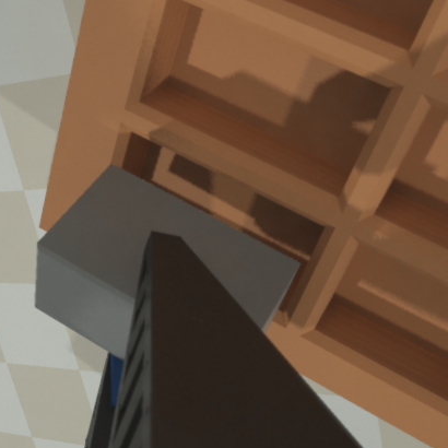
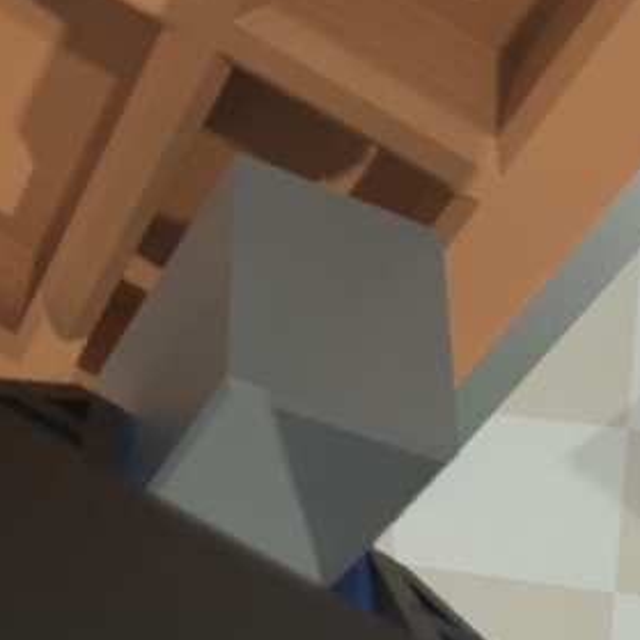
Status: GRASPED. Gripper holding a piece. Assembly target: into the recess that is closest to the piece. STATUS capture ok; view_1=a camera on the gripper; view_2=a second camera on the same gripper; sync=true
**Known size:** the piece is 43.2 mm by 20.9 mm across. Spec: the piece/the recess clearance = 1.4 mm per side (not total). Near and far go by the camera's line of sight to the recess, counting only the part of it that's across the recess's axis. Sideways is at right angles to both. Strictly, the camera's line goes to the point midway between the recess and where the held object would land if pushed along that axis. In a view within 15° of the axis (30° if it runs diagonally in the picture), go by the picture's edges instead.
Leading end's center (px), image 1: (194,241)
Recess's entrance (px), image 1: (203,225)
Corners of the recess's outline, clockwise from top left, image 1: (126,134), (322,230), (280,317), (103,221)
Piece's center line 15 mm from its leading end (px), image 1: (159,289)
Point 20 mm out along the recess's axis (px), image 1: (162,267)
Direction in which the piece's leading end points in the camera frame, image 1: [0.51, -0.62, 0.60]
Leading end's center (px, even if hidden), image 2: (238,334)
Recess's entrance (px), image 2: (241,299)
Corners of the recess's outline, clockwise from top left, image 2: (228,76), (452,205), (252,476), (67,376)
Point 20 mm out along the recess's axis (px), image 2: (181,432)
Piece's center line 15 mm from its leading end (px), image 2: (234,451)
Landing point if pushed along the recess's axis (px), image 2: (253,300)
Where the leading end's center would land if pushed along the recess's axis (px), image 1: (204,230)

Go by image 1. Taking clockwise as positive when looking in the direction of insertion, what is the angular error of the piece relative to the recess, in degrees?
2°

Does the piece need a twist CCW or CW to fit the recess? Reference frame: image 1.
It needs a 2° twist CCW.

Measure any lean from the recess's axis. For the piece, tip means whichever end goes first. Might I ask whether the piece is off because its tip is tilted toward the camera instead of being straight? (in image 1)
Yes

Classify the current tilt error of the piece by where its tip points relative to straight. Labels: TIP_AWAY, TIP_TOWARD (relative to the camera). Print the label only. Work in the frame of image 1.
TIP_TOWARD

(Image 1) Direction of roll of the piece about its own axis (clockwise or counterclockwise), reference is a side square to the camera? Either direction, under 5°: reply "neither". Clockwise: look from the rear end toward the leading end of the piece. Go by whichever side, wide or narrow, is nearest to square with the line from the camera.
Counterclockwise

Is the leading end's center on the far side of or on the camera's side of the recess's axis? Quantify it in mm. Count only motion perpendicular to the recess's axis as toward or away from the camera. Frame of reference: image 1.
1 mm to the far side

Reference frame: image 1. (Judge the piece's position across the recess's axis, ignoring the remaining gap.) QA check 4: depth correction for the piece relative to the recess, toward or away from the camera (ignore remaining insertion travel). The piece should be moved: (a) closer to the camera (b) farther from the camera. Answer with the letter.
a

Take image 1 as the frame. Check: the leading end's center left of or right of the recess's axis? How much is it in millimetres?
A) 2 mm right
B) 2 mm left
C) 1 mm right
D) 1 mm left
C

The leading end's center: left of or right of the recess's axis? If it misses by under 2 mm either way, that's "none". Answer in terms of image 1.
none
